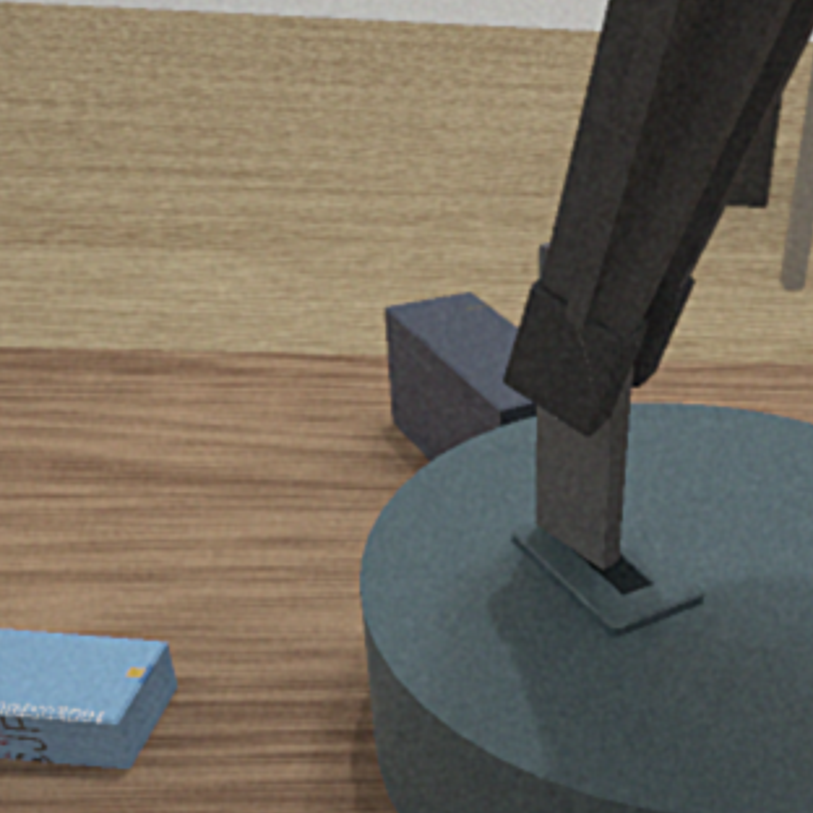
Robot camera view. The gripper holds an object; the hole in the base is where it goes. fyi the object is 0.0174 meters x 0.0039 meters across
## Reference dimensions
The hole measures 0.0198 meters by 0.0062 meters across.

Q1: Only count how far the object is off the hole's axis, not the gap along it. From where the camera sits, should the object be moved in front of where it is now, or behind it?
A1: in front
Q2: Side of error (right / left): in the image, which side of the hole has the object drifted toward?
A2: Left
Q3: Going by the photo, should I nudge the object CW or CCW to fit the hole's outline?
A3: Nudge it 9° CW.
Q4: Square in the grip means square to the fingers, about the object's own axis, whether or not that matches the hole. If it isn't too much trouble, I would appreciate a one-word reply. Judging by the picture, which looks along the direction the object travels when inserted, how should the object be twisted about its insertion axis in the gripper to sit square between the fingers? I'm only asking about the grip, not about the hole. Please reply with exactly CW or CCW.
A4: CCW
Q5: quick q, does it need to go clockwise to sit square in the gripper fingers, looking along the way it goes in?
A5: no
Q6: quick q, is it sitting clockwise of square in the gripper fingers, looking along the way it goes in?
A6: yes
